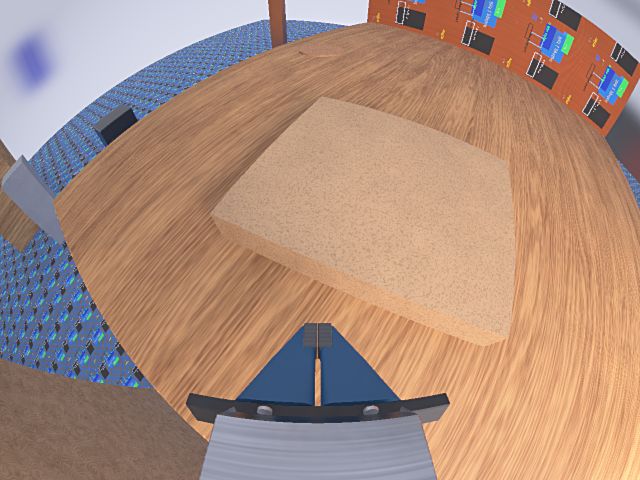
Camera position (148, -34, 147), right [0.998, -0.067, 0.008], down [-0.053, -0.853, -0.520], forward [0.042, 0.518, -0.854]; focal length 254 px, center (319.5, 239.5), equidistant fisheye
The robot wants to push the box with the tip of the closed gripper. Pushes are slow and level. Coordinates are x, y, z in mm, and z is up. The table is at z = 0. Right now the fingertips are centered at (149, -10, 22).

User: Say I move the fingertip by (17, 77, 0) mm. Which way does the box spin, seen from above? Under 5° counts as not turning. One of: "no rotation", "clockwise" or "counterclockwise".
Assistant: clockwise
